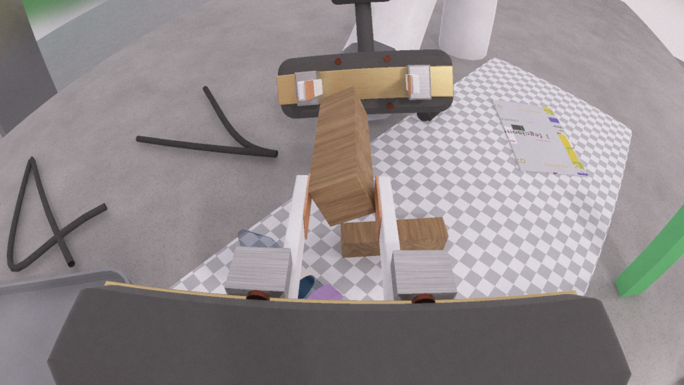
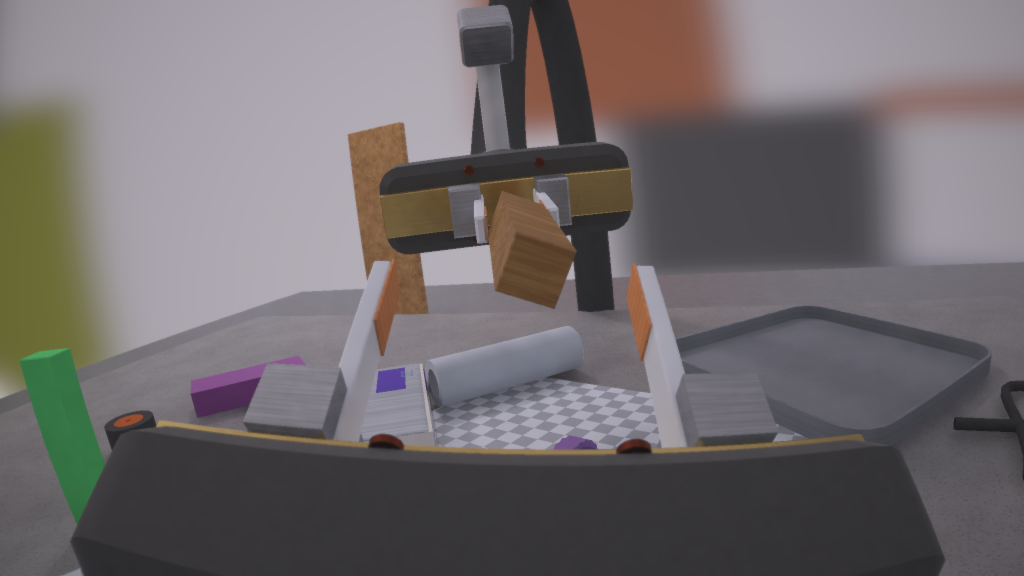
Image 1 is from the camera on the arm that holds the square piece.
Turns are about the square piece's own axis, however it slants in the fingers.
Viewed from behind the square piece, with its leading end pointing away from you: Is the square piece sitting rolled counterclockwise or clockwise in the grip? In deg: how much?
25 deg counterclockwise

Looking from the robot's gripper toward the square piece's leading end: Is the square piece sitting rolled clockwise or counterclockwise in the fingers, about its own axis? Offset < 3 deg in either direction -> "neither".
Counterclockwise

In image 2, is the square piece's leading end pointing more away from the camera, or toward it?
Toward

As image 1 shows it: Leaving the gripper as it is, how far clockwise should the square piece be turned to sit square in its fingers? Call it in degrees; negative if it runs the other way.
25
